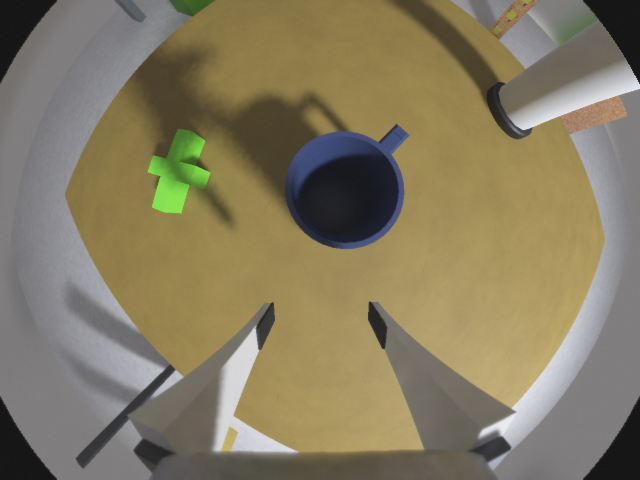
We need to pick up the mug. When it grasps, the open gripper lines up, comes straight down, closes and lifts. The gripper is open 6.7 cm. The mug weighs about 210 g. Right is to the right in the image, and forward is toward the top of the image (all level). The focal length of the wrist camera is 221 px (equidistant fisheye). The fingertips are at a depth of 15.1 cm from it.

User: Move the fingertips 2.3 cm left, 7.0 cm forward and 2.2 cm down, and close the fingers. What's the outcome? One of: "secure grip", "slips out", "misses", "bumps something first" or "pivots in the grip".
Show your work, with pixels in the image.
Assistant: Open fingertips: (249, 214) and (335, 212)
Their height above the table: 5.3 cm
Way in: clear.
The fingers overlap it by 4.7 cm from their tips.
Width at the pads: 0.7 cm
Once gripped, the pads press on it about 10° from head-on.
Weight: about 210 g
Center of mass: (343, 193), 3.8 cm horizontally from the middle of where it's gripped
The pads can hold that.
Answer: secure grip

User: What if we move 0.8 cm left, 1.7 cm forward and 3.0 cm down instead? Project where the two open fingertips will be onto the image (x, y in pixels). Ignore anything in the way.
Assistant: (271, 278) and (351, 277)

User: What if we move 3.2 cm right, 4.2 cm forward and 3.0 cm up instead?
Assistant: (319, 260) and (433, 257)

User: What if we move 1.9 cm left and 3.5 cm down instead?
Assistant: (261, 295) and (338, 296)

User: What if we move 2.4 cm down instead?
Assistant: (280, 300) and (362, 299)

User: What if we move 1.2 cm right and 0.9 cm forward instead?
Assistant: (290, 299) and (384, 297)

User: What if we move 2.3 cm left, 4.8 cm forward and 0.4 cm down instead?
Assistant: (242, 243) and (337, 243)

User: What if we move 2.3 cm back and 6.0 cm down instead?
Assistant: (287, 309) and (354, 309)

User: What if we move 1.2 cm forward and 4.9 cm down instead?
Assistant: (284, 278) and (357, 278)
